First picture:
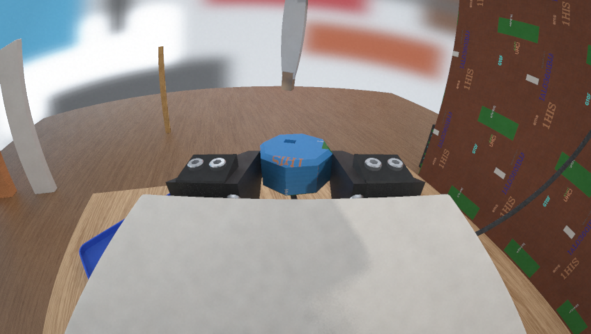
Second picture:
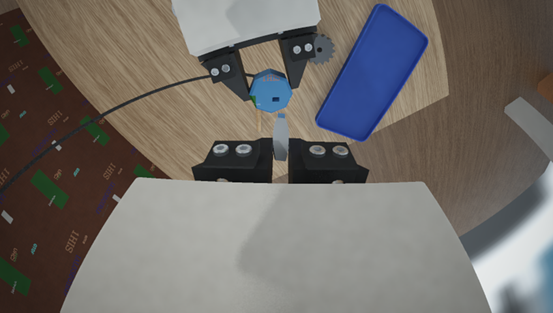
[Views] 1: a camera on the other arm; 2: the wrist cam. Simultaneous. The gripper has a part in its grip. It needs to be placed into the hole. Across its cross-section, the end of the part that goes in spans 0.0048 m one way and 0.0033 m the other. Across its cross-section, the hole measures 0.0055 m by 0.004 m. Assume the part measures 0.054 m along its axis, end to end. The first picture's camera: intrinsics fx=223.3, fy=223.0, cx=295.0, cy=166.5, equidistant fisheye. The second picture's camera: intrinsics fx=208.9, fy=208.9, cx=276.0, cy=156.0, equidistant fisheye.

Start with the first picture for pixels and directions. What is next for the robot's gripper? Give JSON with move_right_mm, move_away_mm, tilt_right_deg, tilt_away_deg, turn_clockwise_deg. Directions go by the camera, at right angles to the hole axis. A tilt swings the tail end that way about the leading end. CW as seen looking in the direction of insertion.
{"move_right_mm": 1.2, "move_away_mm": -0.7, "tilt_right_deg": -5, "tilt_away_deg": 9, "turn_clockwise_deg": -8}
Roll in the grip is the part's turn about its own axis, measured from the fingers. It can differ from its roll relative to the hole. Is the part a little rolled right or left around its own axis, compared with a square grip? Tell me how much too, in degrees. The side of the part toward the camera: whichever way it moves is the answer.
Hard to tell from this view: probably between 37° left and 6° right. A closer look or another angle would help.
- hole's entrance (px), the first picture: x=290, y=141
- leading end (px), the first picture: x=287, y=89
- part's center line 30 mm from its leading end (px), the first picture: x=294, y=22
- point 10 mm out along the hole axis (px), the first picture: x=290, y=121
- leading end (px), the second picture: x=281, y=115
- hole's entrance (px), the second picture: x=275, y=99
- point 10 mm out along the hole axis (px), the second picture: x=277, y=105
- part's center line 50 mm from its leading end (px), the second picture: x=280, y=155
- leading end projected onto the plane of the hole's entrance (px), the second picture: x=277, y=99
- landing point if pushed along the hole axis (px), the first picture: x=287, y=140
